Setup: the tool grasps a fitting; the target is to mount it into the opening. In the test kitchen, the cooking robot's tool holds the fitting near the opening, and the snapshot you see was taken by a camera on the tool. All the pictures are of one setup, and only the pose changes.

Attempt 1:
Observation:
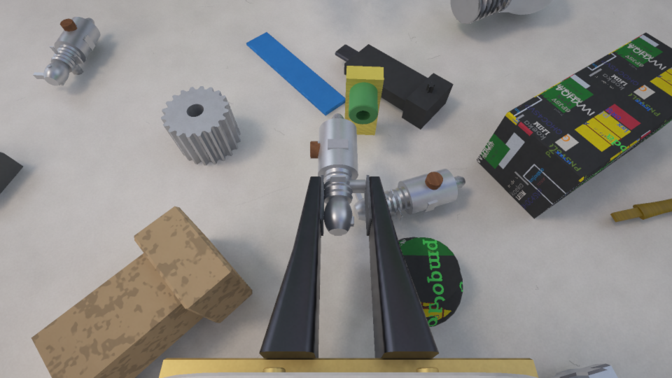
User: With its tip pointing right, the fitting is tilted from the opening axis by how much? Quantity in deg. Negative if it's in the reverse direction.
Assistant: -3
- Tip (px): (337, 116)
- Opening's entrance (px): (363, 115)
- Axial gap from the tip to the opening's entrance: 4 mm

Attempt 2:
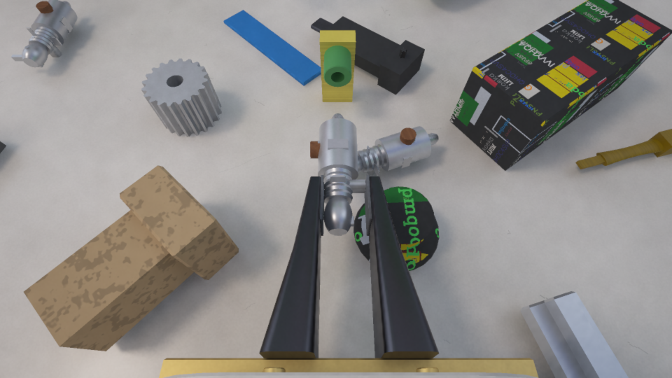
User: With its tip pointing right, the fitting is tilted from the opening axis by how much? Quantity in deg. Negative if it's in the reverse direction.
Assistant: 0
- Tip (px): (337, 116)
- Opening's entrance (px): (337, 77)
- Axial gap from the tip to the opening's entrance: 23 mm

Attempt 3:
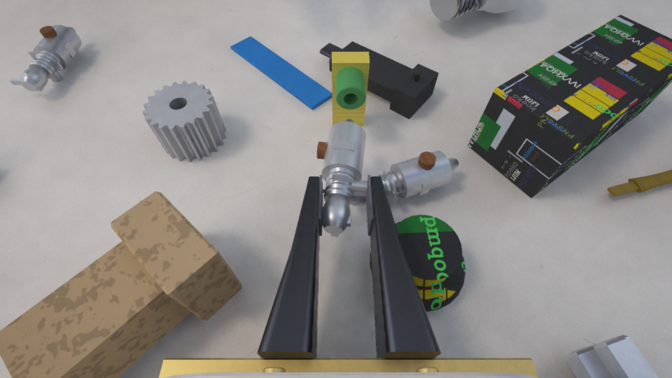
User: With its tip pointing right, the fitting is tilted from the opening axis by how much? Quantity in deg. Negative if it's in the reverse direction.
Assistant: 7
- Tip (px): (349, 121)
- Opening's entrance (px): (350, 99)
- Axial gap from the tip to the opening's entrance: 8 mm

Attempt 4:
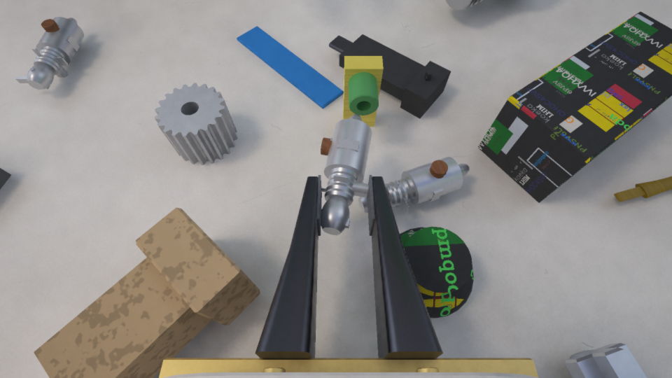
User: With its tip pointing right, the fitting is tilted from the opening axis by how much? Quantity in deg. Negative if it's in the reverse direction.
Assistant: 11
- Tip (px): (356, 117)
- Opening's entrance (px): (363, 106)
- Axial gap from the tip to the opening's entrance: 6 mm
